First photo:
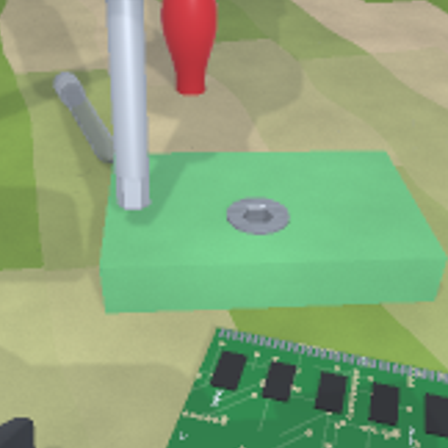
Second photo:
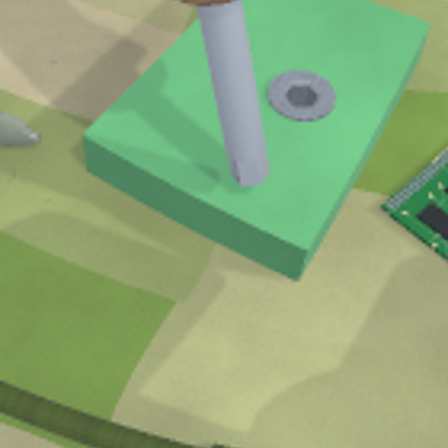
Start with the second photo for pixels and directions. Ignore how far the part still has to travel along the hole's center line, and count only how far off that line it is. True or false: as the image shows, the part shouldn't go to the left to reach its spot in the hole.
True
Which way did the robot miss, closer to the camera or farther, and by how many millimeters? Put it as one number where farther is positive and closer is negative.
-38.0 mm
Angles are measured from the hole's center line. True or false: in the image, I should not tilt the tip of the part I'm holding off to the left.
False
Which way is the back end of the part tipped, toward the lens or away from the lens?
Away from the lens
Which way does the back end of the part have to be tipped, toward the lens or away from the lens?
Toward the lens
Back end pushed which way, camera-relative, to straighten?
Toward the camera.
